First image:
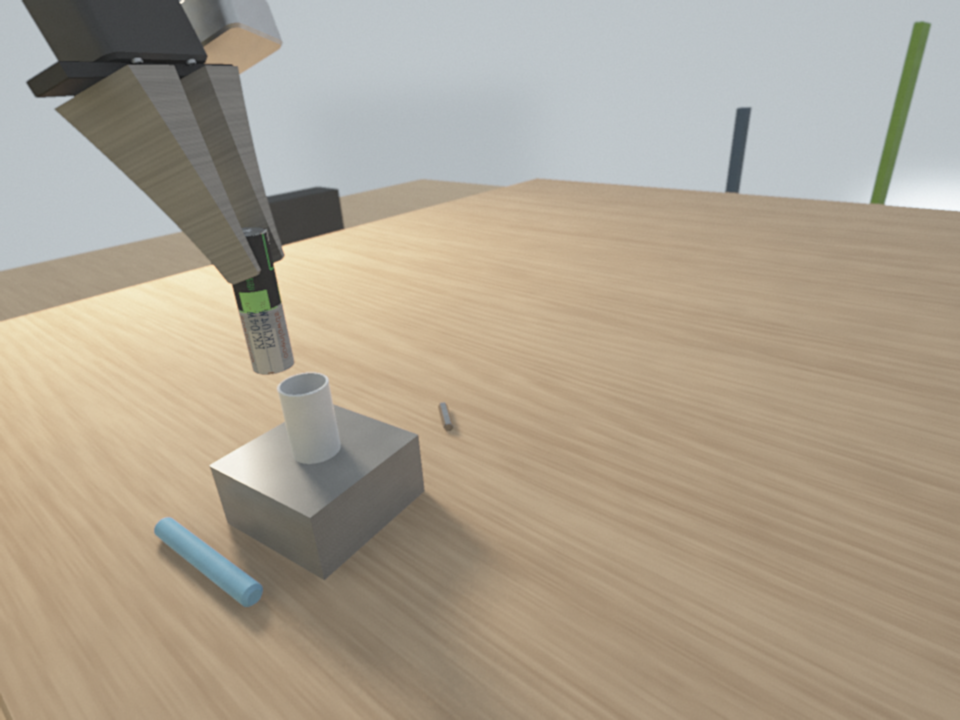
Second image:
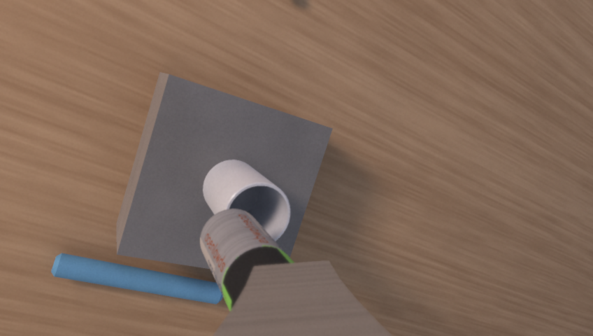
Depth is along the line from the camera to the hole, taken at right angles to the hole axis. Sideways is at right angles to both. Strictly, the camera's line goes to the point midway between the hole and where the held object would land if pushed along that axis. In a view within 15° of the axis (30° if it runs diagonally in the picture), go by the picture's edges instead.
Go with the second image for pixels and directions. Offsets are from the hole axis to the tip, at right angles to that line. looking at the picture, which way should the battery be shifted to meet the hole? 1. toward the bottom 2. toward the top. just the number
2

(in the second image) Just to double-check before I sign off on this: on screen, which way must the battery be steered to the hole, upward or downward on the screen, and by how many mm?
Upward, 2.4 mm

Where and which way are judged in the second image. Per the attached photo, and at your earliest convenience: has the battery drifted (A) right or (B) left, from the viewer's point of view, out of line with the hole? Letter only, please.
B
